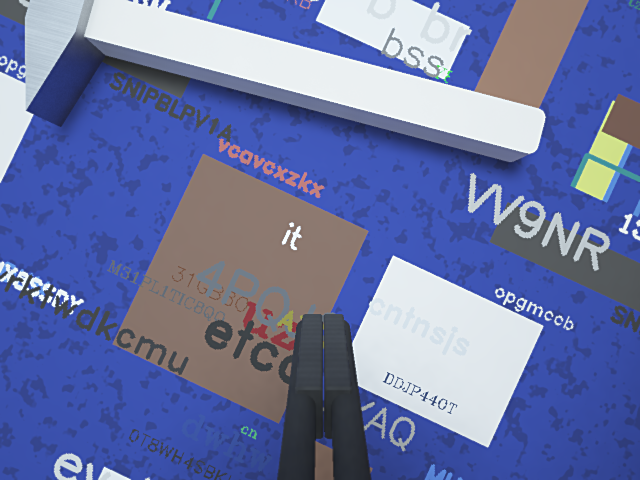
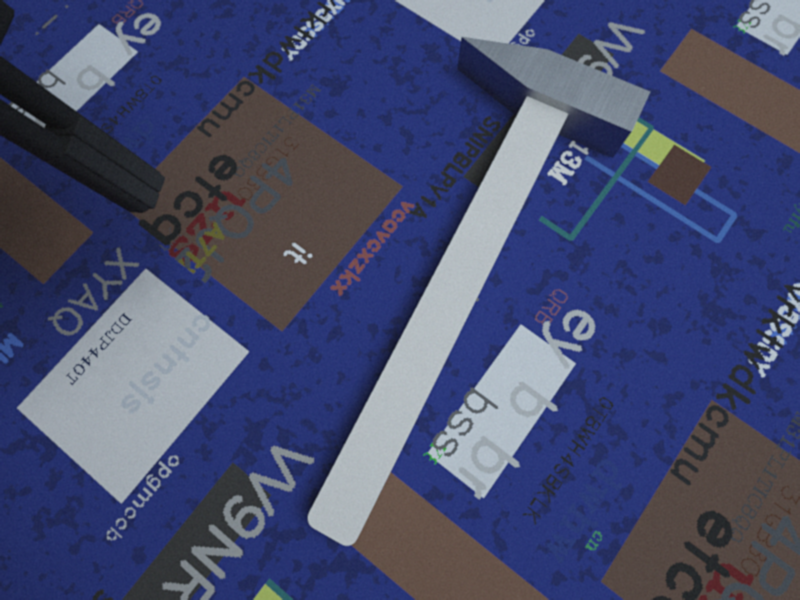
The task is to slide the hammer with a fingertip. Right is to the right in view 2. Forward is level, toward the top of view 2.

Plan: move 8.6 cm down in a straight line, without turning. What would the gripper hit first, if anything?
Nothing
